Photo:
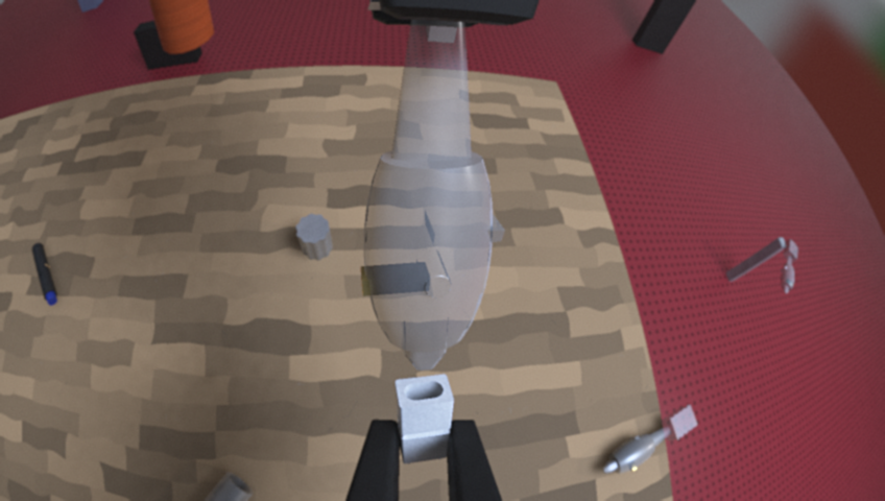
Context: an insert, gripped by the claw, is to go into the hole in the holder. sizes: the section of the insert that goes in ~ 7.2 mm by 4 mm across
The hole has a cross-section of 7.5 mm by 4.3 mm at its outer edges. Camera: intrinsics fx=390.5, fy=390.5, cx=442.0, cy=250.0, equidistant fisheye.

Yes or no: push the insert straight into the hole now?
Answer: Yes. It's lined up and straight, so slide it straight in.

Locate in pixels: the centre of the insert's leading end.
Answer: (424, 366)

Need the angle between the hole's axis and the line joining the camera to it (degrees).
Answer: 39

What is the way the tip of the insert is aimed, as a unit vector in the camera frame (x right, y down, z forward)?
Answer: [-0.05, 0.86, 0.51]

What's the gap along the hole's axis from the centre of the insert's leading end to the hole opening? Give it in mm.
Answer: 7 mm

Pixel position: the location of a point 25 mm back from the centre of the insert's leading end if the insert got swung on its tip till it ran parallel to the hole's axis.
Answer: (428, 244)

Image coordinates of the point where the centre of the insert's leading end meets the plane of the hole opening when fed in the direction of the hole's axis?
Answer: (423, 390)
